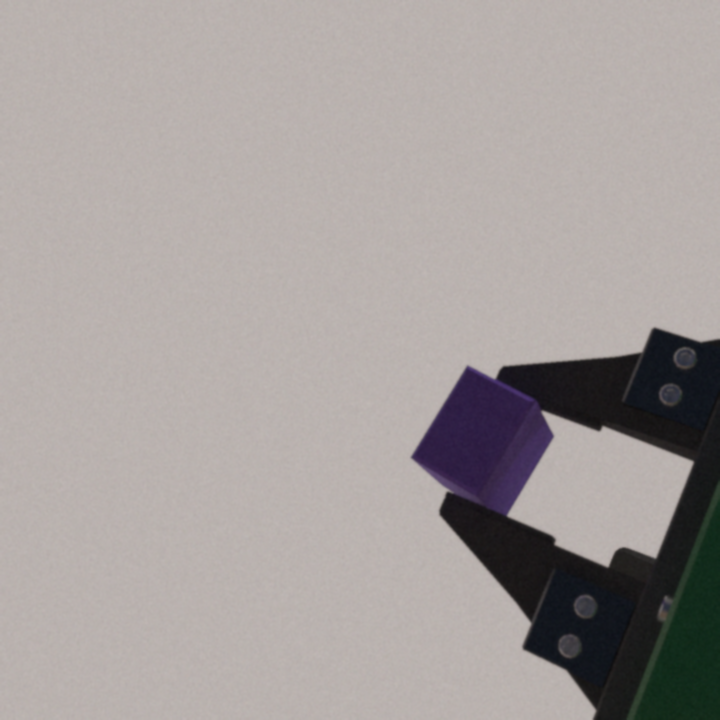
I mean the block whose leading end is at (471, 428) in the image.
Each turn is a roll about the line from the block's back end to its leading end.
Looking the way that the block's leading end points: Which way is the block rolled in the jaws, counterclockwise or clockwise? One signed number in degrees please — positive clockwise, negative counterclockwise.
-8
